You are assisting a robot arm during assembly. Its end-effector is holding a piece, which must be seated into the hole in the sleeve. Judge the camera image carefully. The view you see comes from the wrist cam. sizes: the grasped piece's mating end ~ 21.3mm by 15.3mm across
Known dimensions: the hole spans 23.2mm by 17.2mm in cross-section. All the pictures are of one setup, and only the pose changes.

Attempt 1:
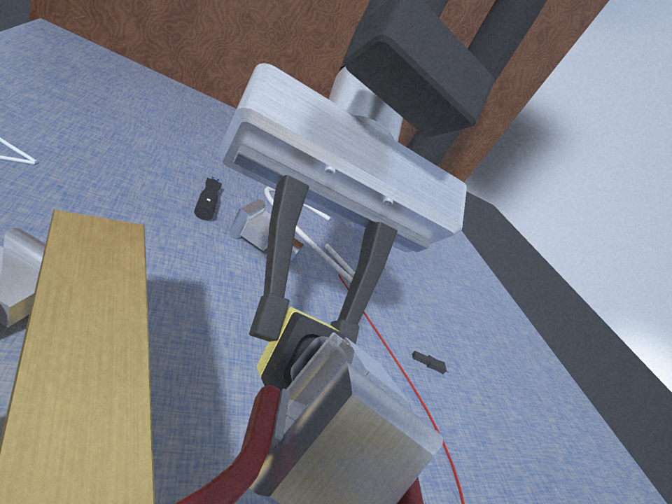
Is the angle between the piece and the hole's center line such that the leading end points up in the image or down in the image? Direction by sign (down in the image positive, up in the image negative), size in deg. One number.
-2

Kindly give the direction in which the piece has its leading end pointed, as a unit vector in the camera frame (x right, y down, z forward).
[-0.17, -0.09, 0.98]

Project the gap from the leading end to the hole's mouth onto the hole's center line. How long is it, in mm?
4.3 mm

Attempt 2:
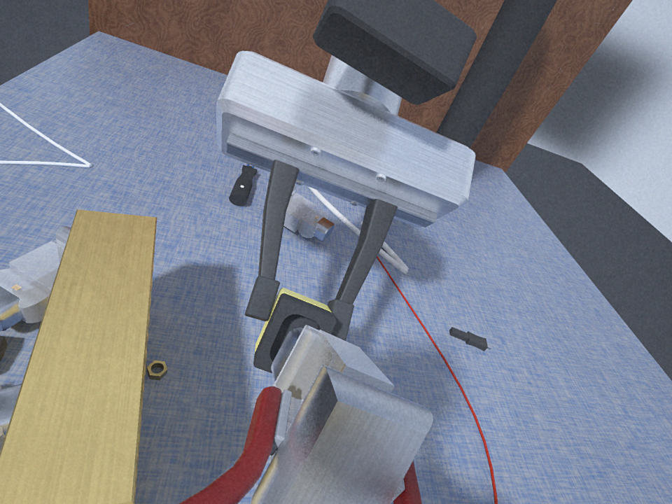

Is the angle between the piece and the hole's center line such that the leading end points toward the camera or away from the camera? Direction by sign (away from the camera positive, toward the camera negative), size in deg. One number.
-5

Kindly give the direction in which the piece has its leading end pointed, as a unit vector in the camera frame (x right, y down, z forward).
[-0.29, -0.15, 0.94]

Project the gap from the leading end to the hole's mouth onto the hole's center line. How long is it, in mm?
12.1 mm

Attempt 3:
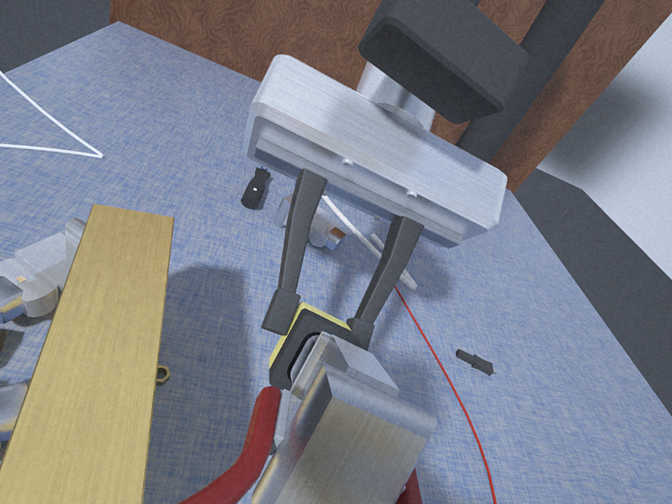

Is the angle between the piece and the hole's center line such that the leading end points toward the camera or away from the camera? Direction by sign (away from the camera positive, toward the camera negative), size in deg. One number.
0

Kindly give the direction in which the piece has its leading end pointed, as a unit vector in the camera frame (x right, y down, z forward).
[-0.17, -0.09, 0.98]

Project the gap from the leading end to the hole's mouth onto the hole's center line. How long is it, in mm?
2.4 mm

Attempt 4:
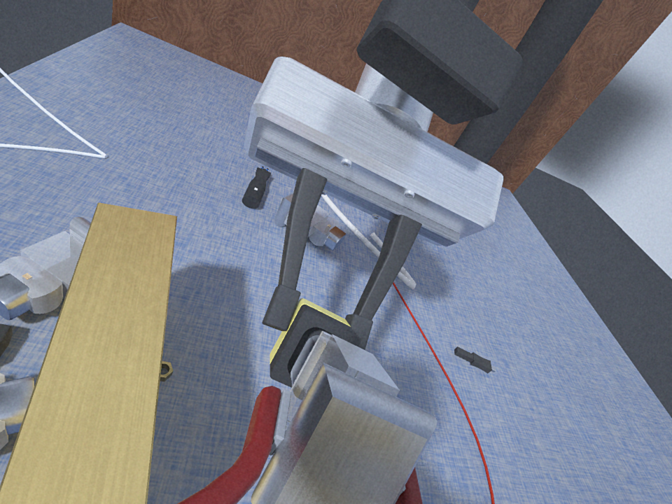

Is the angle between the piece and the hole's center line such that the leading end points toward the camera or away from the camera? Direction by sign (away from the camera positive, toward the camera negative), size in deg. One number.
0

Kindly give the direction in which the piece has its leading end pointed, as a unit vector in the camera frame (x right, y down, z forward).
[-0.17, -0.09, 0.98]

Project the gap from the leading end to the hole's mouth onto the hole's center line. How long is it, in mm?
6.3 mm

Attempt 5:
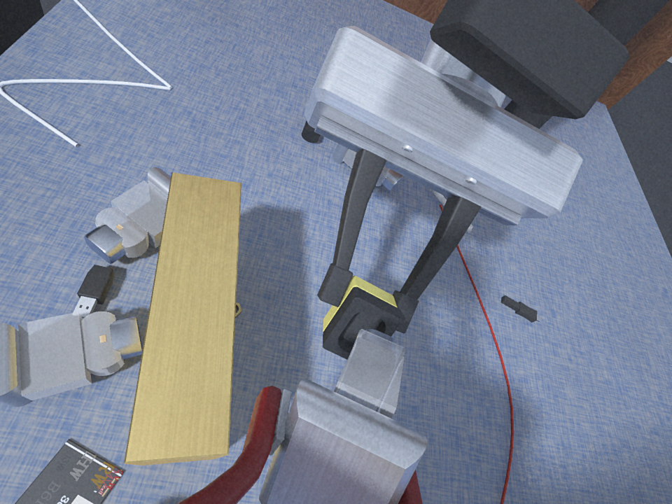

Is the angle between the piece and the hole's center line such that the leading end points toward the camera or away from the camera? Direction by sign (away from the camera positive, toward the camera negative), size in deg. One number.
11

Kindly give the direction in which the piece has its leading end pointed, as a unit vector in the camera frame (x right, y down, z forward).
[0.25, -0.21, 0.94]

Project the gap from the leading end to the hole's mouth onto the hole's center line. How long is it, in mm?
25.9 mm

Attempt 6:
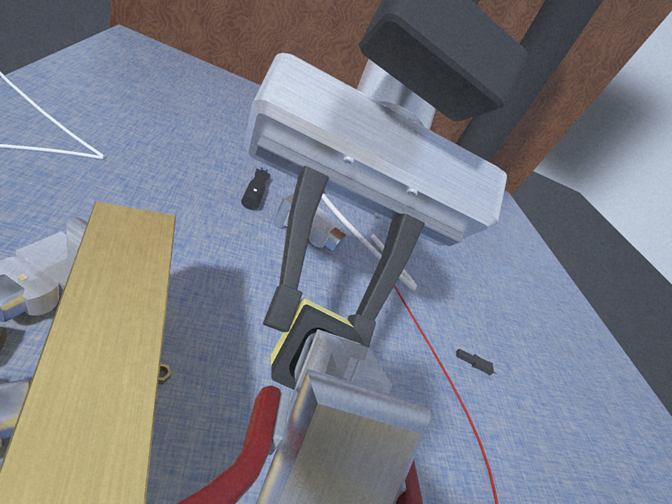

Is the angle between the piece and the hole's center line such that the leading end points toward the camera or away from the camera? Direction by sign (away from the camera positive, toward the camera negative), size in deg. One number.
-1

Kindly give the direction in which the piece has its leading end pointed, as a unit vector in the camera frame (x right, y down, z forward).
[-0.14, -0.12, 0.98]

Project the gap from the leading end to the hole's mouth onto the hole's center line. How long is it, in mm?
2.8 mm

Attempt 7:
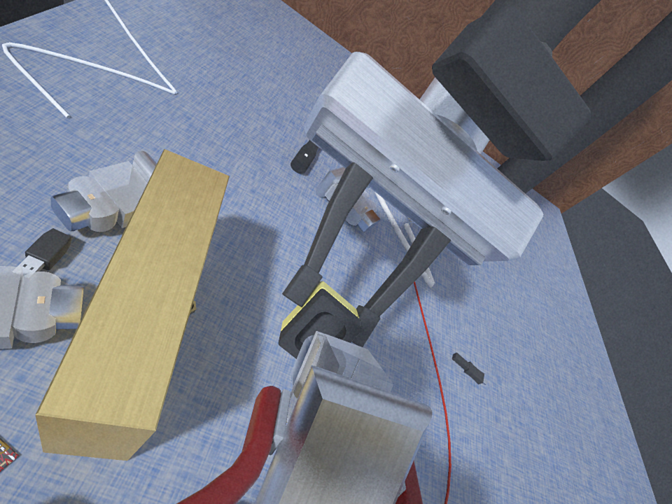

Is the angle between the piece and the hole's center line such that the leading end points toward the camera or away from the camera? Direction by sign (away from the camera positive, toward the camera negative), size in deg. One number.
7

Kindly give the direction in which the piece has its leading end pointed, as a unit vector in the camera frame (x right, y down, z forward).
[-0.17, -0.09, 0.98]

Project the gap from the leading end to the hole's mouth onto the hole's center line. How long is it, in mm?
24.2 mm

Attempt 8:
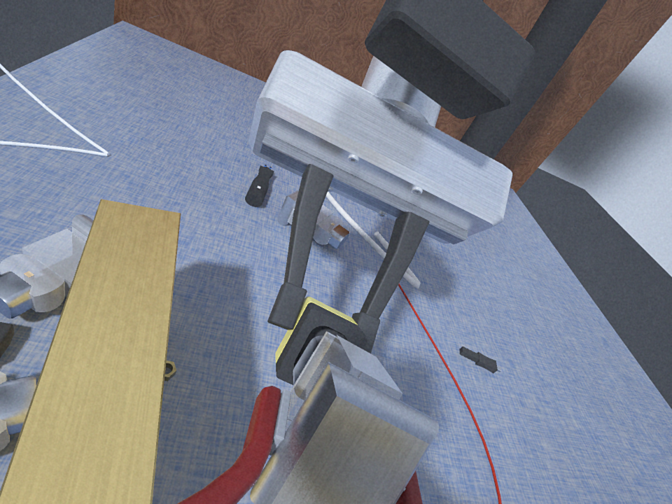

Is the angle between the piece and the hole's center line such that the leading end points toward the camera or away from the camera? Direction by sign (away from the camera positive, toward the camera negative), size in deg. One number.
0

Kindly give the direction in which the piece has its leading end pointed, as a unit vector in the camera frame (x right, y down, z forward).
[-0.15, -0.09, 0.98]

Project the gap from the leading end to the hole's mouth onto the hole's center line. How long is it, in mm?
3.0 mm
